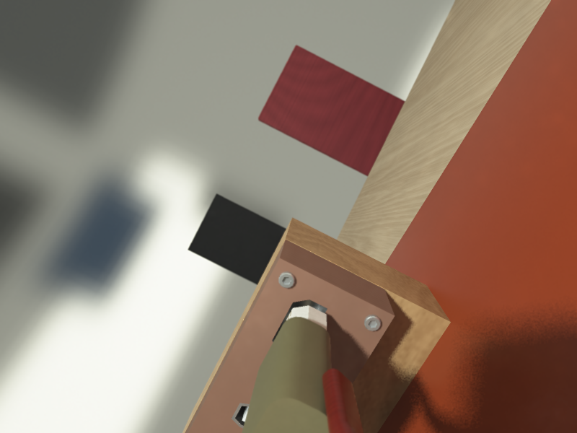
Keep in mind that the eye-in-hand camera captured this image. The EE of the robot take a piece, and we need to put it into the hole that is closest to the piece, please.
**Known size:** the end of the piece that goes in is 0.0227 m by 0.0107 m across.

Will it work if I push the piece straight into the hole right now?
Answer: Yes. It's lined up and straight, so guide it straight in.
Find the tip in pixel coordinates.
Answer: (296, 334)
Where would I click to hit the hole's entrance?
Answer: (297, 328)
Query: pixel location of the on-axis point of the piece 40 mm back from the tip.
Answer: (286, 415)
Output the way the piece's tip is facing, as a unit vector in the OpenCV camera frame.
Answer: [0.08, -0.21, 0.97]
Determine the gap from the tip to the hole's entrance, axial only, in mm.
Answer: 4 mm
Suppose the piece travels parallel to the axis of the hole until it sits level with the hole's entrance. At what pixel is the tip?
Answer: (297, 329)
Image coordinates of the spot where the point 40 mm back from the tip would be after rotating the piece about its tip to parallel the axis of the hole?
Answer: (286, 416)
